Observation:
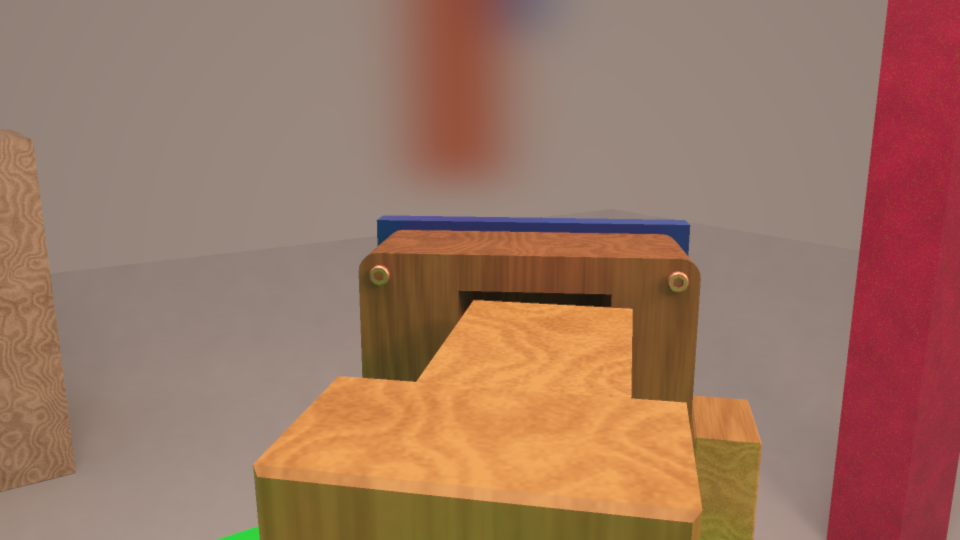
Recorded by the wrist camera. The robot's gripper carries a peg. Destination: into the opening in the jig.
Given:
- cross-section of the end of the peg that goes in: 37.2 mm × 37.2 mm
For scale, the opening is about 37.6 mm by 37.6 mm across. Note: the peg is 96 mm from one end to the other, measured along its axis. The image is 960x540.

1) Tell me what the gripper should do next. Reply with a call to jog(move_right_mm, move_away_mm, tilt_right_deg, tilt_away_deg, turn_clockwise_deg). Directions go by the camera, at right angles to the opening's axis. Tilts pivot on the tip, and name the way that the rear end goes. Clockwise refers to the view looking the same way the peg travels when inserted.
jog(-4.4, -0.1, 6, -2, 0)
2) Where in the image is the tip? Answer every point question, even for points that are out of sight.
(550, 376)
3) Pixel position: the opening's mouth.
(533, 365)
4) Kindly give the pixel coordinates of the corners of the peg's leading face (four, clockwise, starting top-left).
(479, 303), (627, 311), (620, 448), (480, 435)
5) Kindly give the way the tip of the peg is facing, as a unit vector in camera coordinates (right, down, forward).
[0.20, -0.25, 0.95]
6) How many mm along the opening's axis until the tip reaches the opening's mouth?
7.1 mm
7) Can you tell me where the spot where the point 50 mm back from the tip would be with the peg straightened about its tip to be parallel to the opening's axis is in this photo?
(549, 477)
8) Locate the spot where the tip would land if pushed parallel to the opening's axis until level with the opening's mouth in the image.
(550, 366)
